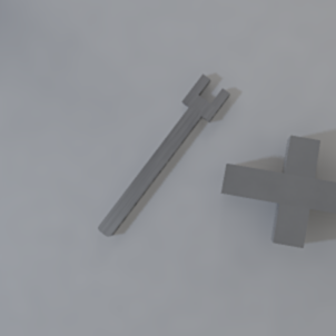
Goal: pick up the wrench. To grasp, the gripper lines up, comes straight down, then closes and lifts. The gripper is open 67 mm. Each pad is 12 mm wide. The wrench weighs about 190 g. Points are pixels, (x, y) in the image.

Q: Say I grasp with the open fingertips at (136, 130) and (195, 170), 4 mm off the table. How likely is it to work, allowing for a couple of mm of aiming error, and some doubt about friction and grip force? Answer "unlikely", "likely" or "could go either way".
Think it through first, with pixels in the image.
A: Way in: clear.
The fingers overlap it by 5 mm from their tips.
Width at the pads: 14 mm
Once gripped, the pads press on it head-on.
Weight: about 190 g
Center of mass: (166, 150), 0 mm horizontally from the middle of where it's gripped
The pads can hold that.
Answer: likely
